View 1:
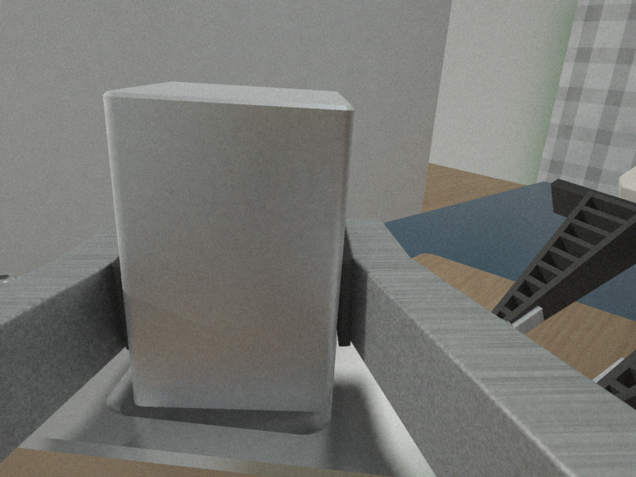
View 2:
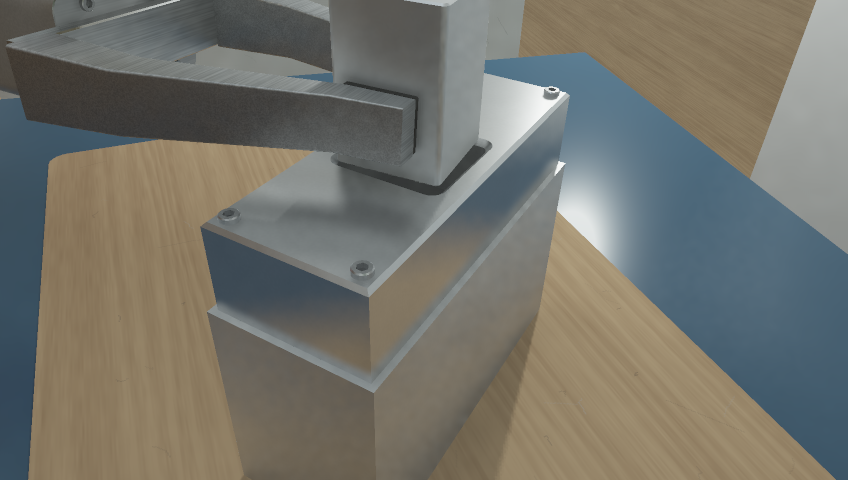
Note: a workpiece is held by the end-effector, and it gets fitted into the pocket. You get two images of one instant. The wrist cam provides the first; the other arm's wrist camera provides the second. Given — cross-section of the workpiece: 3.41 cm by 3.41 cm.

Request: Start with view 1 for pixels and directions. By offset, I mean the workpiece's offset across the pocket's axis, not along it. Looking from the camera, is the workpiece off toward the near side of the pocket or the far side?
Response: Near side

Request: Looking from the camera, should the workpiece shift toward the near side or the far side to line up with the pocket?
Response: Far side

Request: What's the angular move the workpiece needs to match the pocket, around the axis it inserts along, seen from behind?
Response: 6 degrees clockwise

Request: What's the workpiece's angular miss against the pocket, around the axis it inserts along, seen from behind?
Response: 6 degrees counterclockwise

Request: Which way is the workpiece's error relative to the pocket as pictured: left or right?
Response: Right

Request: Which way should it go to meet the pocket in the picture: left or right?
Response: Left

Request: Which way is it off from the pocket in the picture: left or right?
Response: Right
